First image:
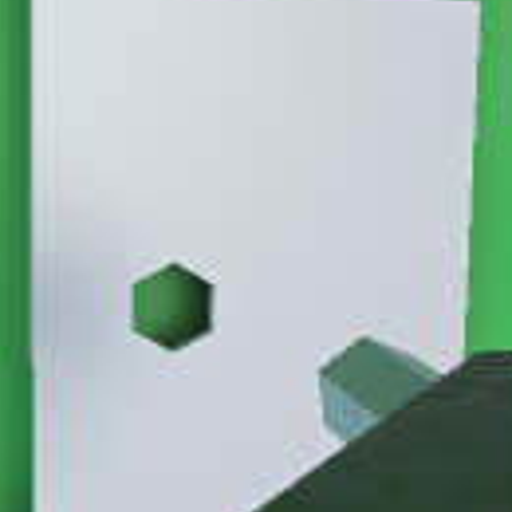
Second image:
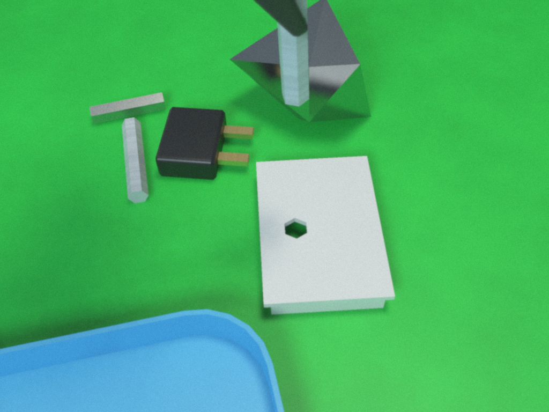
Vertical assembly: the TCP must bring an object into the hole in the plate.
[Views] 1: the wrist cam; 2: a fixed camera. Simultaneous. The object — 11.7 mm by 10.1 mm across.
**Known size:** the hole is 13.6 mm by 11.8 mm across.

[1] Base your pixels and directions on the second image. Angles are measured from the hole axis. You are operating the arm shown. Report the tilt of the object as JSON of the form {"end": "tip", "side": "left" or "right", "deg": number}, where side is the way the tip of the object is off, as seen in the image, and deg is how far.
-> {"end": "tip", "side": "right", "deg": 2.5}

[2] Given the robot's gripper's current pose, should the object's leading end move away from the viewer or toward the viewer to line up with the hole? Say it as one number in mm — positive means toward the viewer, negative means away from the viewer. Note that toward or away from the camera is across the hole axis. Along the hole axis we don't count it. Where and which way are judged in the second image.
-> 4

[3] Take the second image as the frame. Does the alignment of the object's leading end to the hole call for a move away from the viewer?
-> No

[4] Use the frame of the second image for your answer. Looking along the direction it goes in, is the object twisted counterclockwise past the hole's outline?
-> Yes.

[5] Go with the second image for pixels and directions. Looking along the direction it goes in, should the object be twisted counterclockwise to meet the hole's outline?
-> No.

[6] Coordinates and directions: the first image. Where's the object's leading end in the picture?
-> (369, 390)

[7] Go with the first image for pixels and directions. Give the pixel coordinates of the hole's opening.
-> (174, 307)

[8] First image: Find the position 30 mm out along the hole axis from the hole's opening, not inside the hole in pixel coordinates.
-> (227, 340)

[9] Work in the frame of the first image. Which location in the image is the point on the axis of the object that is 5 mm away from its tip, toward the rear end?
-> (383, 400)

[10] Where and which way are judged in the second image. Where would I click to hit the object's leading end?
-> (295, 96)

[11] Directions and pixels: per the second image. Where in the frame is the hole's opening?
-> (295, 228)

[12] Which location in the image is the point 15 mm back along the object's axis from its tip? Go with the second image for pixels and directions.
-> (294, 69)

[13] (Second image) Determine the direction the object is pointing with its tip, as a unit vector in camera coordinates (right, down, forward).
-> [0.06, 0.57, 0.82]

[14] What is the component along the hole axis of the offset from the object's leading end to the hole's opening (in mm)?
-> 89 mm

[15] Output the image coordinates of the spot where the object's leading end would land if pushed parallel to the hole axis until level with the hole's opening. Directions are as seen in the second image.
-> (293, 221)

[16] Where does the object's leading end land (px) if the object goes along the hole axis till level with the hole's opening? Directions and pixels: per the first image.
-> (169, 276)
